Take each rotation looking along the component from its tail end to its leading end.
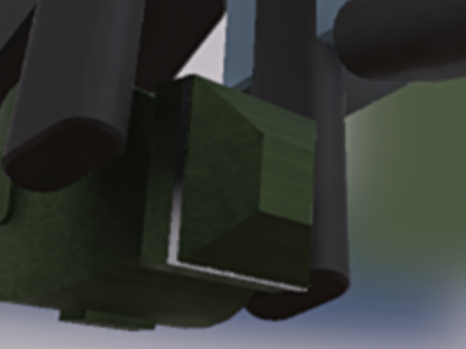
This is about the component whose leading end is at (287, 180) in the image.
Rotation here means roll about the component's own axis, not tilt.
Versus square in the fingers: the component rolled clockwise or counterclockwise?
Clockwise
